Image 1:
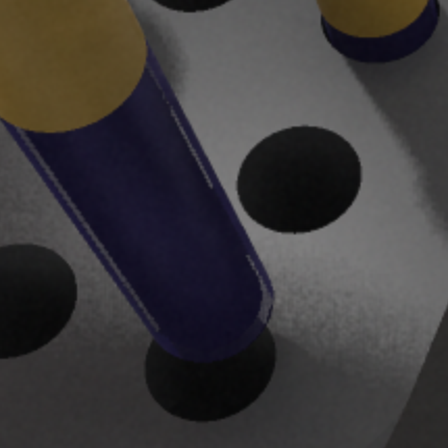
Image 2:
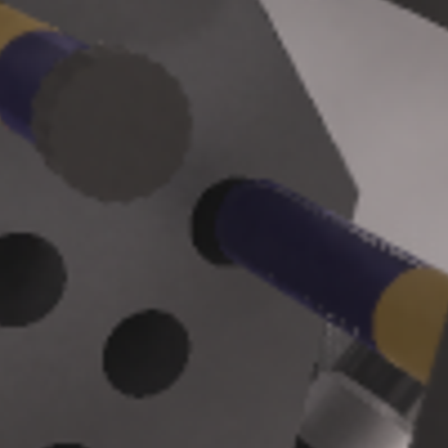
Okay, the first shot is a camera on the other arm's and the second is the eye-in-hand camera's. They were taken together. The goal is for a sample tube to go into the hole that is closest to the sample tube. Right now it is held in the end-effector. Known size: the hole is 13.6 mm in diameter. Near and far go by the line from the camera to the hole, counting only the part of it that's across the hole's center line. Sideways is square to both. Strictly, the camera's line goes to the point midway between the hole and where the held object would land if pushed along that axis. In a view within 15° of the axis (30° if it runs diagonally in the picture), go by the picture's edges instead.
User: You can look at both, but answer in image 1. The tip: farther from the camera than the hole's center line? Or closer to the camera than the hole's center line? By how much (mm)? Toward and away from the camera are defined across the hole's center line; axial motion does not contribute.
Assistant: Farther, 0.3 mm
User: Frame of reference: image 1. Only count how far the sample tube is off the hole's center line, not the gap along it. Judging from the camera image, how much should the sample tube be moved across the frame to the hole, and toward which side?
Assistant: 3.0 mm toward the left
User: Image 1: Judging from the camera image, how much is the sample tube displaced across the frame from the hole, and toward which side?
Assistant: 3.0 mm toward the right
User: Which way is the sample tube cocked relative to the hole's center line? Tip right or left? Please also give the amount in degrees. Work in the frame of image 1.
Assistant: 0°
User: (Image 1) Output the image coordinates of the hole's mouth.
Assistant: [210, 361]
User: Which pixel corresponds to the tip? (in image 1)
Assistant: [212, 308]
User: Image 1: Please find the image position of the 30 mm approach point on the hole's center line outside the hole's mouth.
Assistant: [120, 221]
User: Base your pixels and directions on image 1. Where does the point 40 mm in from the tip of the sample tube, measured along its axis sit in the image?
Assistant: [78, 86]
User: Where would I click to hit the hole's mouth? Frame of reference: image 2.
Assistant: [232, 222]
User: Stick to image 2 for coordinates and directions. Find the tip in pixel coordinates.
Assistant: [253, 220]
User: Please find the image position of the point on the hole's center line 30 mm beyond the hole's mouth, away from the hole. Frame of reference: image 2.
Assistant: [334, 283]
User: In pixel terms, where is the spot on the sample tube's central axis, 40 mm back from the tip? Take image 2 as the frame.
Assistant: [403, 308]
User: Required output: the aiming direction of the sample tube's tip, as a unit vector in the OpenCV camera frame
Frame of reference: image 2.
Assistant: [-0.58, -0.35, 0.73]
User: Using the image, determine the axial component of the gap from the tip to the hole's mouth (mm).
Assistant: 8.6 mm
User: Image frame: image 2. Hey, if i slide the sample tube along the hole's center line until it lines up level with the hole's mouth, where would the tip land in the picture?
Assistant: [225, 205]
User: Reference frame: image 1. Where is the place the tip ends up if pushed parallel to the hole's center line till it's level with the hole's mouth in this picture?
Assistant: [234, 344]
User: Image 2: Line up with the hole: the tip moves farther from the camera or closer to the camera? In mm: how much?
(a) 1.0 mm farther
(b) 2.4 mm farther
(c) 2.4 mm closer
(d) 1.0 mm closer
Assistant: b
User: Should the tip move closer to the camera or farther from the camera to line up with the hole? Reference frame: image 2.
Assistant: Farther
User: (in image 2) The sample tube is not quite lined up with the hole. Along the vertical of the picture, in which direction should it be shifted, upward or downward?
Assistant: Downward
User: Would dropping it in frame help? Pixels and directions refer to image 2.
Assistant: Yes
